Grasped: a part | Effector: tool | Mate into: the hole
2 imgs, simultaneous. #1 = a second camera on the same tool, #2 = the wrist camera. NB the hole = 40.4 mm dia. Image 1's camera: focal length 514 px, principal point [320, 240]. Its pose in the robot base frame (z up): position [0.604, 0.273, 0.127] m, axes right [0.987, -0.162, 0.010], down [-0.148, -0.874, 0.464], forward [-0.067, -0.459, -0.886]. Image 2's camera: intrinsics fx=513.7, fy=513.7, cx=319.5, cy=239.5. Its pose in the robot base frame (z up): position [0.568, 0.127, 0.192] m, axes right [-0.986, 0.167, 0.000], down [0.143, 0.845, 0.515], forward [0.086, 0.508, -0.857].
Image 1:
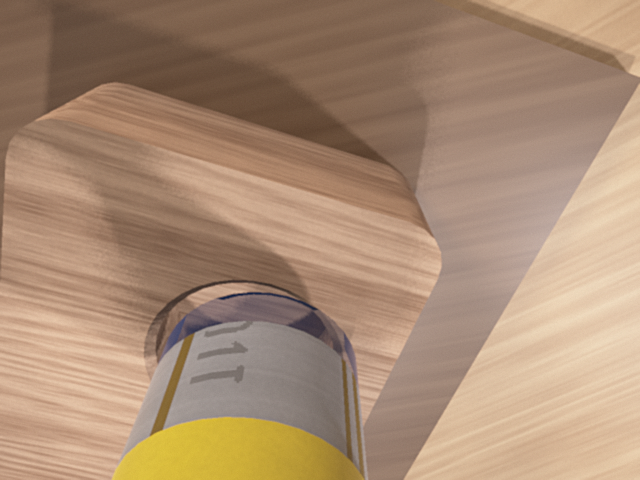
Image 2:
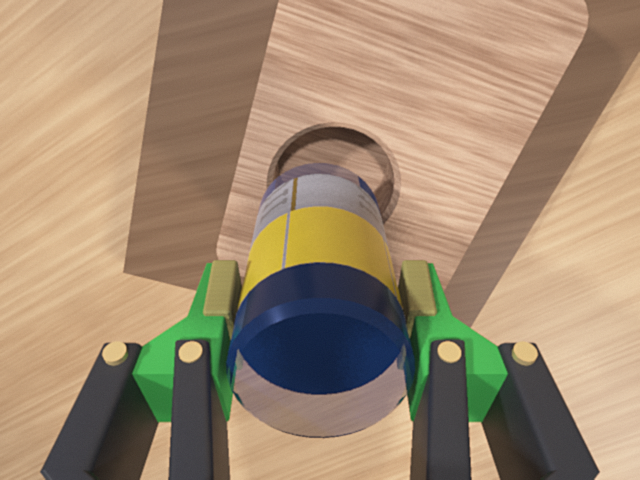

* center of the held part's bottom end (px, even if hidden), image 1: [261, 365]
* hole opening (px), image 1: [244, 364]
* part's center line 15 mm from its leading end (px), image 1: [253, 423]
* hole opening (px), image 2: [333, 187]
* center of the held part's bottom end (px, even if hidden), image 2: [318, 216]
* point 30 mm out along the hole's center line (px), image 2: [336, 233]
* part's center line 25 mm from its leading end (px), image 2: [319, 258]
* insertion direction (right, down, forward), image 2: [0.00, -0.52, 0.86]
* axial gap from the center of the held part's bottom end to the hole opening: 7.9 mm
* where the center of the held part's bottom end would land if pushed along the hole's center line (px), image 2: [319, 205]
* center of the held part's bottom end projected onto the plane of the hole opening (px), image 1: [264, 340]
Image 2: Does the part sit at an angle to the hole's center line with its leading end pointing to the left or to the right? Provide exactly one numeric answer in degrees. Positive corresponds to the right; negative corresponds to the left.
0
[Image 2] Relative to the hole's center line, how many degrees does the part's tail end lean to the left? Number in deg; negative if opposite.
0
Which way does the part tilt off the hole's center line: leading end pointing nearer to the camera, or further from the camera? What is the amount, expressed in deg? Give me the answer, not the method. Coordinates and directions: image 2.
1° further
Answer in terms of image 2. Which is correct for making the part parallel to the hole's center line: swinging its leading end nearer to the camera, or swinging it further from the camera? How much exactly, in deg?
1° nearer
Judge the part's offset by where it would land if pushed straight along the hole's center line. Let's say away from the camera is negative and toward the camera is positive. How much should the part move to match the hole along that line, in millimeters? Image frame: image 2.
+6.5 mm
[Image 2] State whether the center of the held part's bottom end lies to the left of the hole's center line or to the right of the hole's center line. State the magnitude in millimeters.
5.0 mm left
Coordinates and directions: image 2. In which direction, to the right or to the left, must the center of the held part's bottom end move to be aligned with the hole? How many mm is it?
5.0 mm right
